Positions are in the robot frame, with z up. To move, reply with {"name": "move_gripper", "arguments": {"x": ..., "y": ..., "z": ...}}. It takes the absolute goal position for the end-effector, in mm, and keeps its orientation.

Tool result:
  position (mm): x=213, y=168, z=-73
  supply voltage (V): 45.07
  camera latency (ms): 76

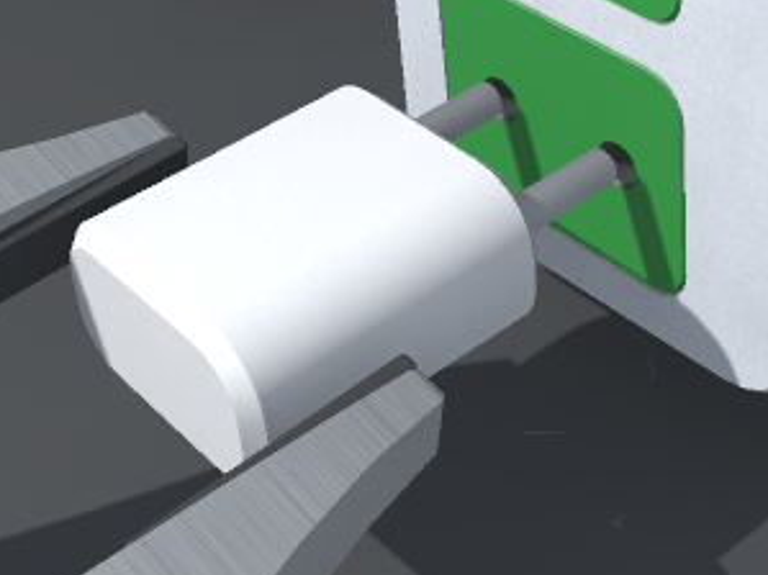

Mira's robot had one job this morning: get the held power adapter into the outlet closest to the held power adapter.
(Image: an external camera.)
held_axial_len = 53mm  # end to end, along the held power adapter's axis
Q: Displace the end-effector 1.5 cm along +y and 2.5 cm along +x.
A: {"name": "move_gripper", "arguments": {"x": 238, "y": 183, "z": -73}}
